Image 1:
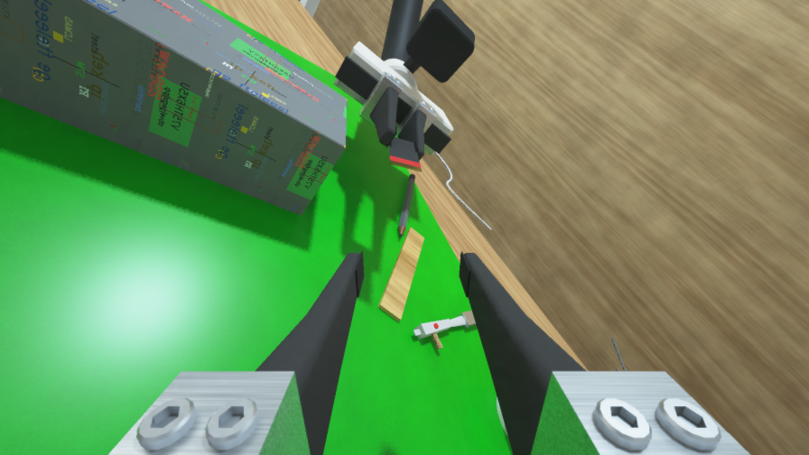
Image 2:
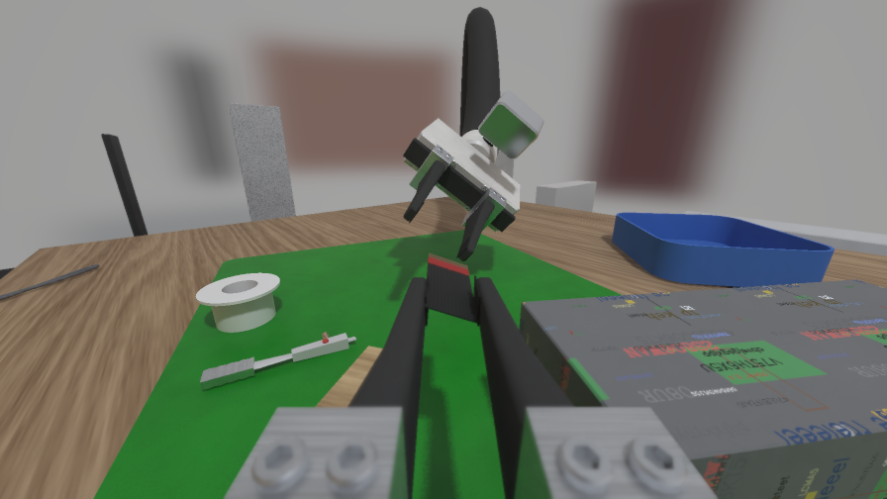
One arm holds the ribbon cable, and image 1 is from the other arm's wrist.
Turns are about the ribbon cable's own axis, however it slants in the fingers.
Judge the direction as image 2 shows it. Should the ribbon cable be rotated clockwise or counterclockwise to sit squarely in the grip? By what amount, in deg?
20 deg counterclockwise

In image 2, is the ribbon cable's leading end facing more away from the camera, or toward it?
away
